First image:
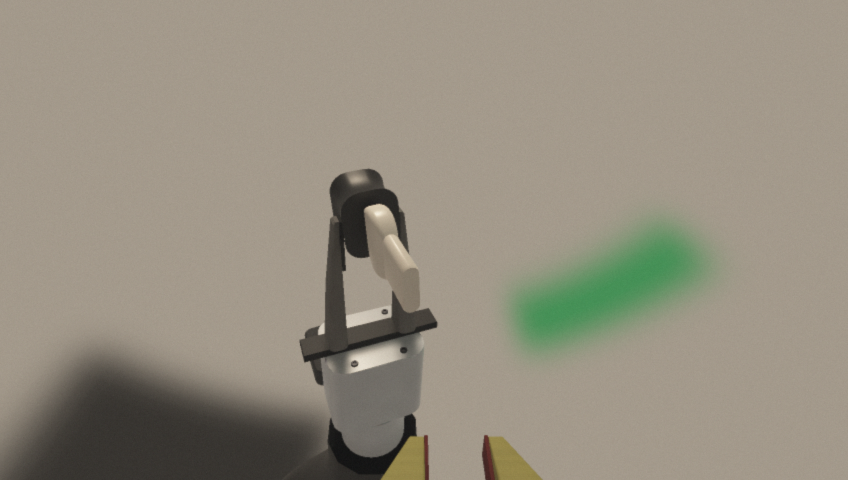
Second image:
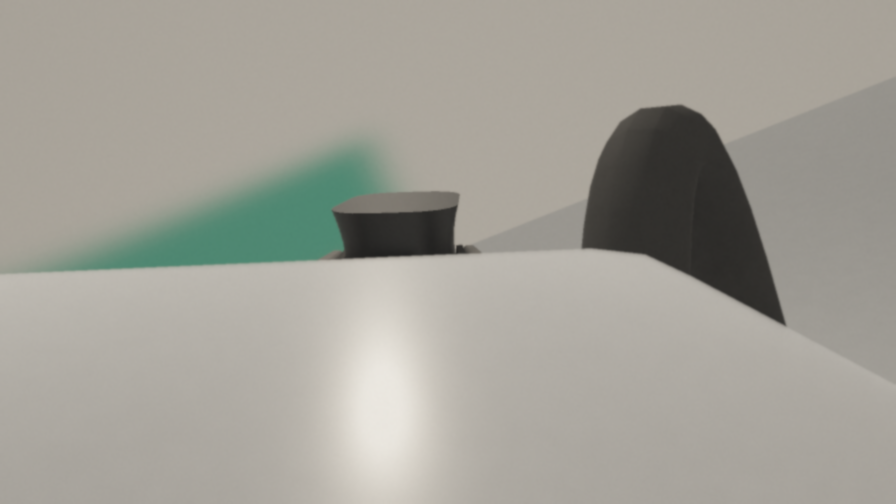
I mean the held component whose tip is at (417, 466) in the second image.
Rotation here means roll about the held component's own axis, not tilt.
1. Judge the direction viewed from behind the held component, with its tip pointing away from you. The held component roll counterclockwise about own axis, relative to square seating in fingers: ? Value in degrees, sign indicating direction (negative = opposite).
-4.4
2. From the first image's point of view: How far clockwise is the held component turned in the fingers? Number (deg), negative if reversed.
-4.4
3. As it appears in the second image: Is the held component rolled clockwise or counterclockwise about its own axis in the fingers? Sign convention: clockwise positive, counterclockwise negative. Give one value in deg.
4.4
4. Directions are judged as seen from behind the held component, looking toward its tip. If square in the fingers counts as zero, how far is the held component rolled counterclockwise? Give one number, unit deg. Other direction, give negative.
-4.4
